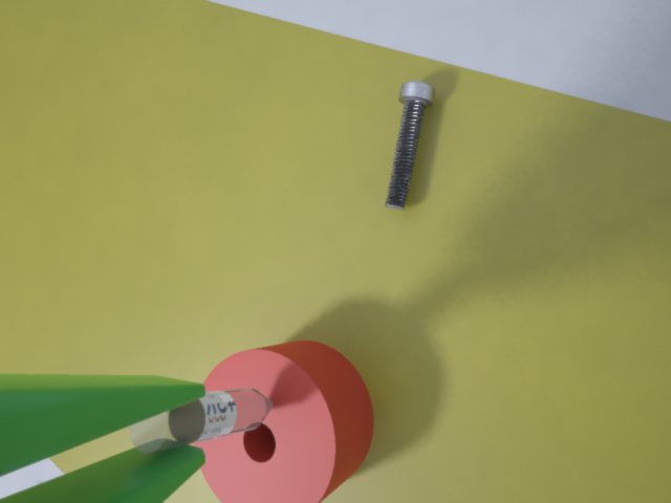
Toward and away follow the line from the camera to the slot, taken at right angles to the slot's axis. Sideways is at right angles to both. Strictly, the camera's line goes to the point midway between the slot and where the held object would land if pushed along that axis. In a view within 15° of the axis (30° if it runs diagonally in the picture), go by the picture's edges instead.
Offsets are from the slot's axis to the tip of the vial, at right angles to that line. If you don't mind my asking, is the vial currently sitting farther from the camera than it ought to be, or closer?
closer

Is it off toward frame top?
Yes

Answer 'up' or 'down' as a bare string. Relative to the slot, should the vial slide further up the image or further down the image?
down

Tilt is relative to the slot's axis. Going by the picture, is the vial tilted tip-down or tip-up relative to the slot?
tip-down
